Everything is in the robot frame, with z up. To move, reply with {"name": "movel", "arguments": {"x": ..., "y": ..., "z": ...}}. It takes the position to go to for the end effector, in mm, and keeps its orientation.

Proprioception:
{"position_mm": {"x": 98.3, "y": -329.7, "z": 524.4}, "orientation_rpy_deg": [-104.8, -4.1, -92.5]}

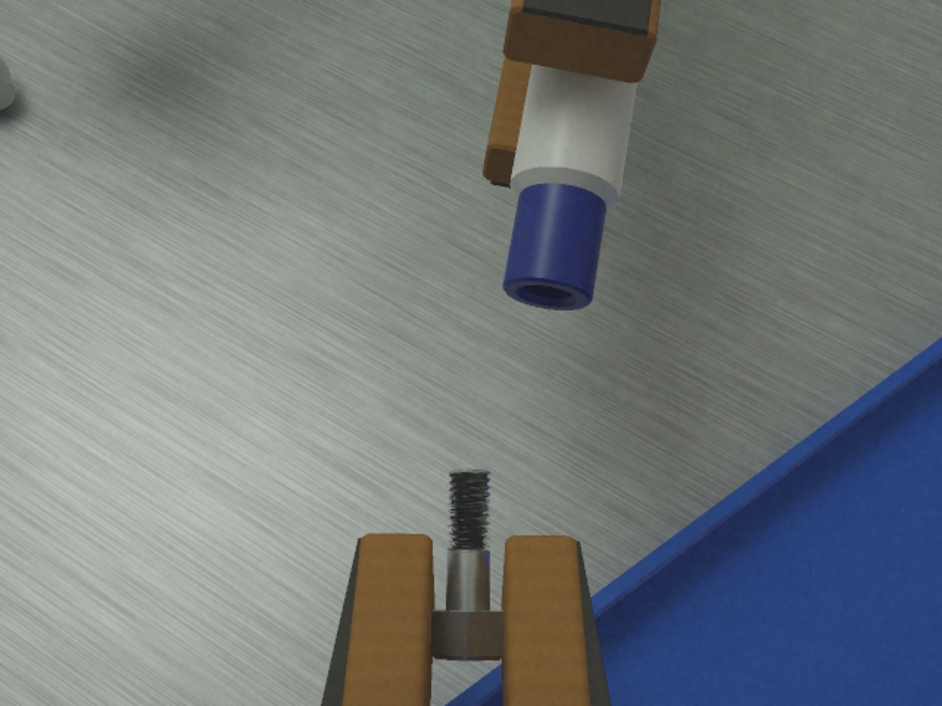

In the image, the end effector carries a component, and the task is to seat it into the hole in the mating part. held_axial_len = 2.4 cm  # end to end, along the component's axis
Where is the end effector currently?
{"x": 98.3, "y": -329.7, "z": 524.4}
